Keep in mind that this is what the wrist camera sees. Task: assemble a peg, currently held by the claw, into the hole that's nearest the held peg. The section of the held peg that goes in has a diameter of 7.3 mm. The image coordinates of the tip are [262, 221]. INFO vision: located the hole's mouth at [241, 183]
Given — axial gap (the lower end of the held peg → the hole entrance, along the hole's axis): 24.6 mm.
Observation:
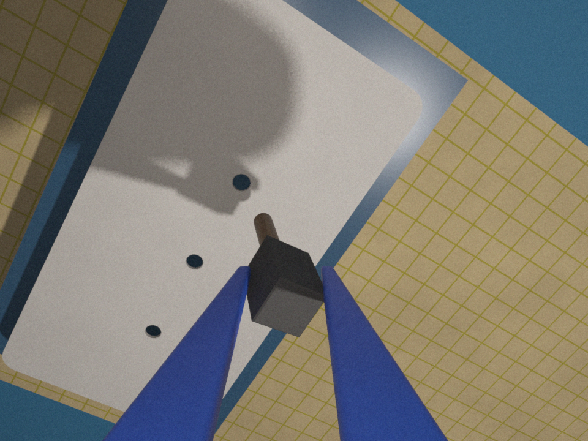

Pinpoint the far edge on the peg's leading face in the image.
[262, 229]
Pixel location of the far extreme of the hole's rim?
[240, 191]
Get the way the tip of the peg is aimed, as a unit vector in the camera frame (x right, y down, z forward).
[-0.20, -0.44, 0.87]
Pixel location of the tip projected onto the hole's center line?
[238, 203]
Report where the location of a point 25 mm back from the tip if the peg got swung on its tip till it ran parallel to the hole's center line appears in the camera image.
[262, 250]
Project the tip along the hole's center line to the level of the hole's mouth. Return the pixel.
[263, 199]
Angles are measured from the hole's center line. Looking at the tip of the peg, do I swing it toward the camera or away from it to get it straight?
Away
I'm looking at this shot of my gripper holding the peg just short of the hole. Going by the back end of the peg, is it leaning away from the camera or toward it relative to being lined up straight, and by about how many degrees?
Away from the camera, 3°
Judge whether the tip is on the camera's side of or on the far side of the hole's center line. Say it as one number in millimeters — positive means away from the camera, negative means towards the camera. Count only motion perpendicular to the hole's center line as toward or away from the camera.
6.8
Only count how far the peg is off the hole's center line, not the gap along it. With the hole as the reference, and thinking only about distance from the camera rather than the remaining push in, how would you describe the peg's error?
Further from the camera than the target
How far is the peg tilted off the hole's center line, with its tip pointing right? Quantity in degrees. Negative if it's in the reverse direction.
-8
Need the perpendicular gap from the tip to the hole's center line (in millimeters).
12.0
